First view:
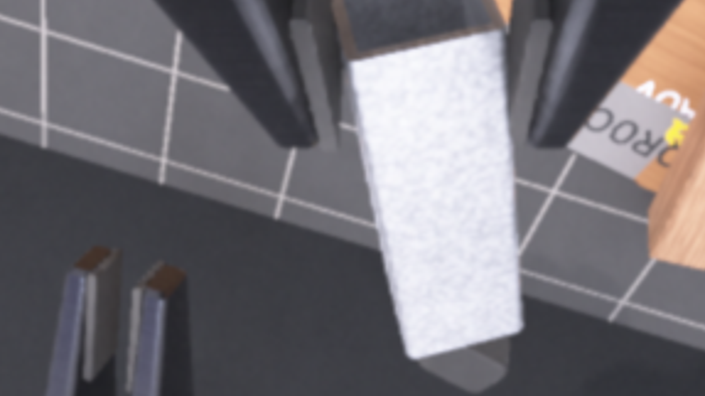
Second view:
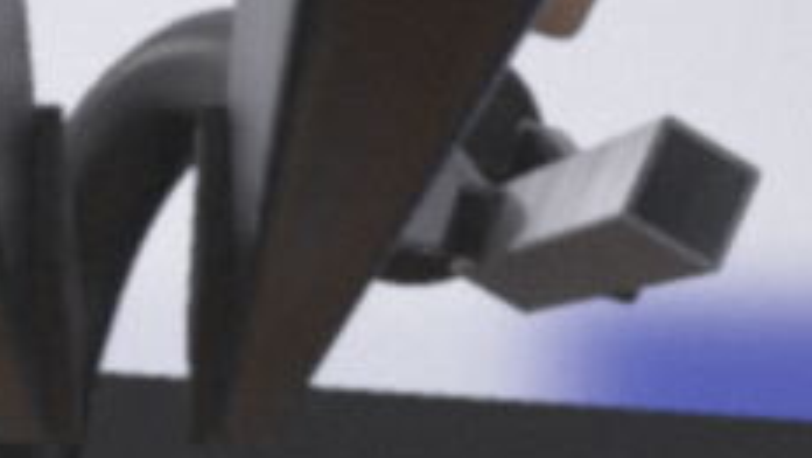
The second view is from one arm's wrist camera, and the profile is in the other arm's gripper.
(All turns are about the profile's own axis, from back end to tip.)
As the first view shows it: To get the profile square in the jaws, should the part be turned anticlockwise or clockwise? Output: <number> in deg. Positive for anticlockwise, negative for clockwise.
-13
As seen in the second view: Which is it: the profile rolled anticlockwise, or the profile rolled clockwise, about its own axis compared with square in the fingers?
clockwise
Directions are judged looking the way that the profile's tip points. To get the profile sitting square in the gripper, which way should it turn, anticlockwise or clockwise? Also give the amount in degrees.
clockwise, 13 degrees
